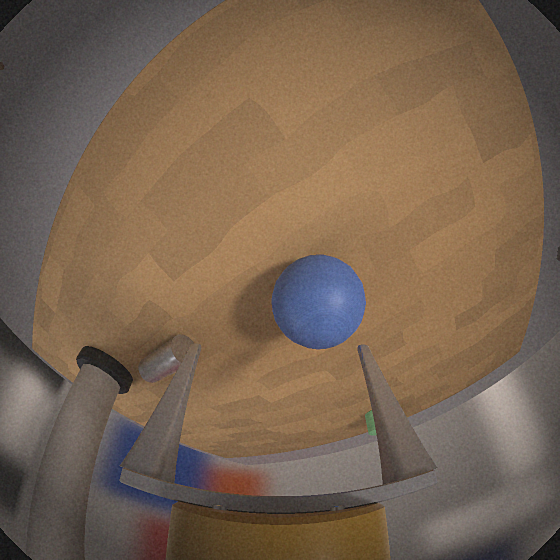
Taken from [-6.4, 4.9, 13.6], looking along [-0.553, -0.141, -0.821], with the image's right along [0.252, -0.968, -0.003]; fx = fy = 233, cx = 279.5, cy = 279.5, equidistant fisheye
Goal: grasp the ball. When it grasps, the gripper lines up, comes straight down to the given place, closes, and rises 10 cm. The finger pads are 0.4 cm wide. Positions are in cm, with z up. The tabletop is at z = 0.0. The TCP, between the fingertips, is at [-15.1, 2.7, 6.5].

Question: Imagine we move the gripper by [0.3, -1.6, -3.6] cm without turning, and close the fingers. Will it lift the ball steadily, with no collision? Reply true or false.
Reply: true

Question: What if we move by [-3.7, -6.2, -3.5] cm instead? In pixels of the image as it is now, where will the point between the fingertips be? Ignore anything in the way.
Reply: [345, 352]

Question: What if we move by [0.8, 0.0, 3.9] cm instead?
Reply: [284, 418]

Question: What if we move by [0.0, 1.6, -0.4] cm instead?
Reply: [248, 336]

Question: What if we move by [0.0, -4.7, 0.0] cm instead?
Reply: [363, 359]
